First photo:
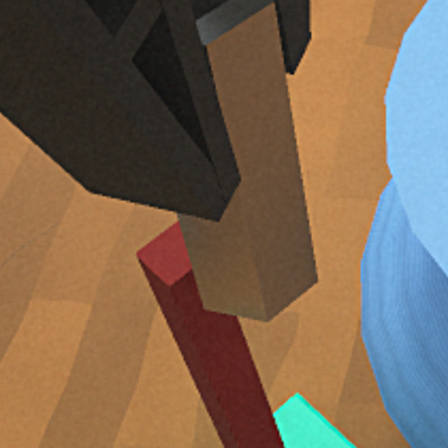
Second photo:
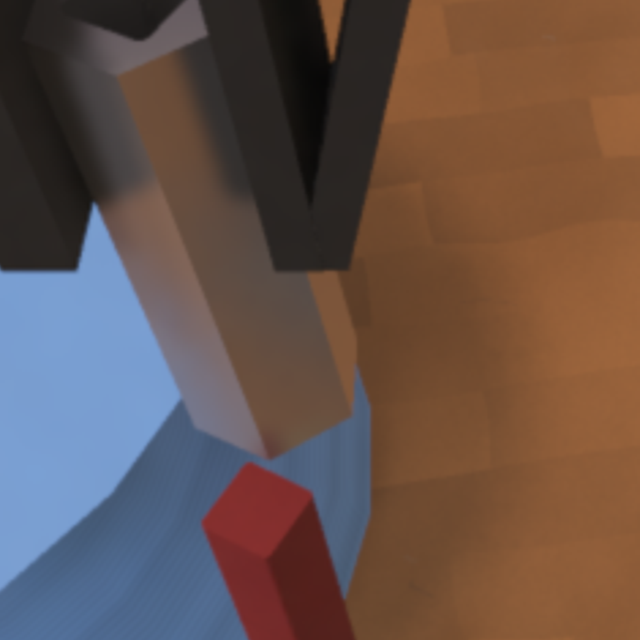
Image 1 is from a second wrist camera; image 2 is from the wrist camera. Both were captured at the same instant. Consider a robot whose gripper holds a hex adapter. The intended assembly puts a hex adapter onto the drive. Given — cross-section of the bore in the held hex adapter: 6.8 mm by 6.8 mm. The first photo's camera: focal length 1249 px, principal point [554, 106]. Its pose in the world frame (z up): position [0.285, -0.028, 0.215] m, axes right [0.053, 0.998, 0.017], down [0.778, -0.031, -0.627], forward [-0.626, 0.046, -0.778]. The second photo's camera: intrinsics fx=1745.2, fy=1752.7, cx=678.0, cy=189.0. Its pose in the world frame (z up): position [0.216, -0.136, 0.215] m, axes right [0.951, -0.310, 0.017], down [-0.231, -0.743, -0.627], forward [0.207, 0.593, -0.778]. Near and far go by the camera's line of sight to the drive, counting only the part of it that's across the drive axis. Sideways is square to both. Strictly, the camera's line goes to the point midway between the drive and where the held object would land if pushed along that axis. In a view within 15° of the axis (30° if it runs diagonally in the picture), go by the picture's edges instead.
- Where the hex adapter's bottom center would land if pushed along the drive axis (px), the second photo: [280, 394]
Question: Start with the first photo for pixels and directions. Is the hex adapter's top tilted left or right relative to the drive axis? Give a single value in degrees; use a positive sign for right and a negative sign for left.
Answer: 3
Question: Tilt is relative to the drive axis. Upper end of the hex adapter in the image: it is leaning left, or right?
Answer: right
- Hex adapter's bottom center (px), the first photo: [256, 270]
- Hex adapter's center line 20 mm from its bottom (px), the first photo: [231, 156]
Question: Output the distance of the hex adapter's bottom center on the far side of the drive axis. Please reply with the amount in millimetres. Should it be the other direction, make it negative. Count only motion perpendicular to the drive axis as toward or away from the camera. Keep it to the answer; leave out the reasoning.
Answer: -7.0
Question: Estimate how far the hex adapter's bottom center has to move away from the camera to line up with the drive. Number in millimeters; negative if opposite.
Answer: 7.0
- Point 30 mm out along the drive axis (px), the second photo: [176, 279]
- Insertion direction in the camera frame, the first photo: [-0.02, 0.63, 0.78]
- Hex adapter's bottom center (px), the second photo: [278, 386]
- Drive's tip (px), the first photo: [174, 252]
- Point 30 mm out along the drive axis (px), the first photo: [104, 81]
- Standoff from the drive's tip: 1.2 mm
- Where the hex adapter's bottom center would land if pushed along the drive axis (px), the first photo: [258, 276]
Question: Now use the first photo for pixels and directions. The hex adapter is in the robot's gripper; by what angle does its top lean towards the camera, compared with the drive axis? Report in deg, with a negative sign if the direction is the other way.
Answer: -1
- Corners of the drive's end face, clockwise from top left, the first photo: [134, 253], [179, 219], [214, 250], [169, 286]
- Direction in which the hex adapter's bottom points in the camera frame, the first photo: [-0.05, 0.66, 0.75]
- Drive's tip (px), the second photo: [257, 508]
